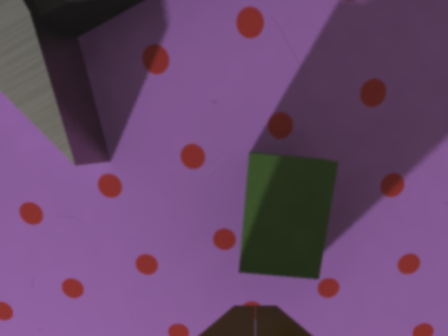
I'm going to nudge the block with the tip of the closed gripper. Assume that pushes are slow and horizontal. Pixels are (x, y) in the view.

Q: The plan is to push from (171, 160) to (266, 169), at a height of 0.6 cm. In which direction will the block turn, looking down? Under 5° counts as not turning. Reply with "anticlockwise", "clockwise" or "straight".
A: clockwise
